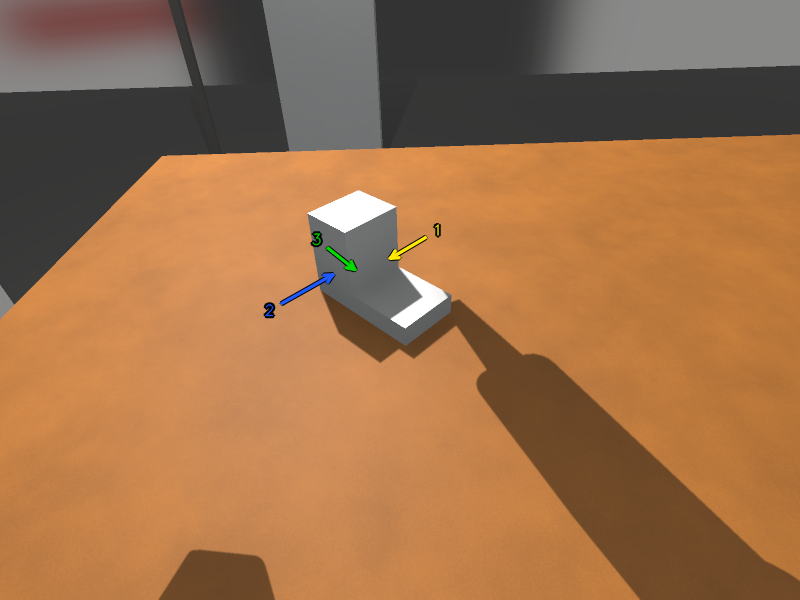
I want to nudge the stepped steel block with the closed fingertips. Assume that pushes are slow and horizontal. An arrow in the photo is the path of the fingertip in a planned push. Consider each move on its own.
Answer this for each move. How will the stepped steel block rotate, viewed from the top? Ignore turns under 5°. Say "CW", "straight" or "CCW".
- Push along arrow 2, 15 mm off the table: CW
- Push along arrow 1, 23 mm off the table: CW
